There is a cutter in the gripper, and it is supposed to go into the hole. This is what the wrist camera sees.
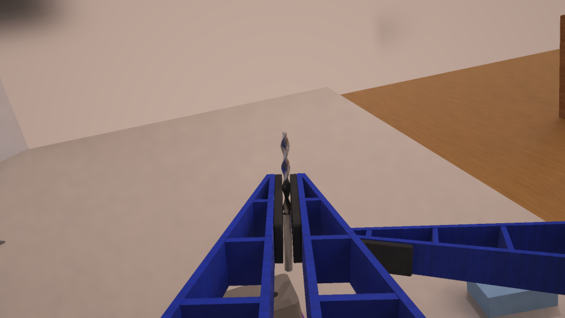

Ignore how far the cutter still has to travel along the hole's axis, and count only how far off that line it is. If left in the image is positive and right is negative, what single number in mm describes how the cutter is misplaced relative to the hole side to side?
-7.4 mm
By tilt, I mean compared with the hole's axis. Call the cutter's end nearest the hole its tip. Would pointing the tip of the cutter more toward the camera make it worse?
No
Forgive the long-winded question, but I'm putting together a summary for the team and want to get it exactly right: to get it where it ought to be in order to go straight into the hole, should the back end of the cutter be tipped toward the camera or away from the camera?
Away
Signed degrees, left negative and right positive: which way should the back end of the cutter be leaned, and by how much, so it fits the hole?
-9°
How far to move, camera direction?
6.9 mm toward the camera.
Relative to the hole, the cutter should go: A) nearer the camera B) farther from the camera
A
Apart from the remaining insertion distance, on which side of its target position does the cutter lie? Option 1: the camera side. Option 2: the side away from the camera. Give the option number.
2
